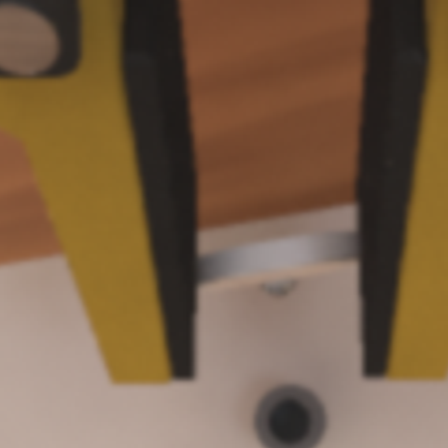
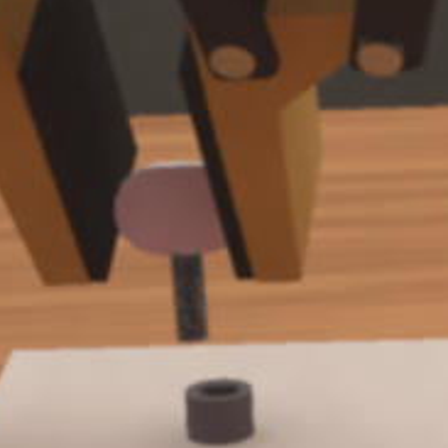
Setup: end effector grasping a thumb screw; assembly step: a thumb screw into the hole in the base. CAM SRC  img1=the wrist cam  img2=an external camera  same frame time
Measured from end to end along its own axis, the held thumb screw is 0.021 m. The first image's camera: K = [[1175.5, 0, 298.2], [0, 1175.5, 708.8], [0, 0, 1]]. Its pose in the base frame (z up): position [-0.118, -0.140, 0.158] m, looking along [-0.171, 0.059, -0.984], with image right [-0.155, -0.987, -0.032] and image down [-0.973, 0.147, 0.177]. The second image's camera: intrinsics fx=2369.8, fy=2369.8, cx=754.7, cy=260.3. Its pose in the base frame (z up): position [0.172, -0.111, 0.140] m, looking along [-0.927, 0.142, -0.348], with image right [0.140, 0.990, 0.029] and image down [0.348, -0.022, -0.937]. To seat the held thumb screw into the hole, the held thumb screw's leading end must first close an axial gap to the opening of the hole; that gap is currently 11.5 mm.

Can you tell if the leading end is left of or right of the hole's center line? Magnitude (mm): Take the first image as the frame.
Left, 1 mm

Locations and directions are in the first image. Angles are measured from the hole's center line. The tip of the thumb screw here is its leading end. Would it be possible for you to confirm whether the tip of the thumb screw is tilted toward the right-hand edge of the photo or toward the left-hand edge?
It is tilted toward the left-hand edge.

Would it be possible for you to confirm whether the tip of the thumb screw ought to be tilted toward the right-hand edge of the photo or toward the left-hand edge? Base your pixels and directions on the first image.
It ought to be tilted toward the right-hand edge.

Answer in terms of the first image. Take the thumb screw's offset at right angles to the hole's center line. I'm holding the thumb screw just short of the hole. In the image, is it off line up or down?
up

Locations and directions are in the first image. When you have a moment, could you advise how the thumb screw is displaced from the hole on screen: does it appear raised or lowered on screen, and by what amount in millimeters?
Raised, 15 mm

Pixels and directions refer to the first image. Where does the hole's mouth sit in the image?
[290, 421]

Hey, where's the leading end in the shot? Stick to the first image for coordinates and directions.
[278, 276]

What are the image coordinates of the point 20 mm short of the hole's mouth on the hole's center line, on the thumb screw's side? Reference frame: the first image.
[284, 423]

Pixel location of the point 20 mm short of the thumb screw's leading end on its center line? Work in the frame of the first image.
[277, 256]

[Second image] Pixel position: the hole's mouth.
[218, 389]

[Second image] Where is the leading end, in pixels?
[193, 339]

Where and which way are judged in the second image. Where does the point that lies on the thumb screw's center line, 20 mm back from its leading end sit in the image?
[179, 174]

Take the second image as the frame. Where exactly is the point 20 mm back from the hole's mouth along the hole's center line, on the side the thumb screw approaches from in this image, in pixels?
[211, 236]

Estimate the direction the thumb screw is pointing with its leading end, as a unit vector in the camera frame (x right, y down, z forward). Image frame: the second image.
[0.02, 0.97, 0.26]

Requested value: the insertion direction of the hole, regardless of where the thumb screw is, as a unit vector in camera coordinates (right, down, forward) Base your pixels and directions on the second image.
[-0.02, 0.96, 0.28]

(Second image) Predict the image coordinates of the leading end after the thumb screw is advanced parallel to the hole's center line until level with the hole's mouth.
[197, 430]

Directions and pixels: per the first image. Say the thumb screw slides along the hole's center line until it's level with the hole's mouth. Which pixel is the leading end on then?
[282, 287]
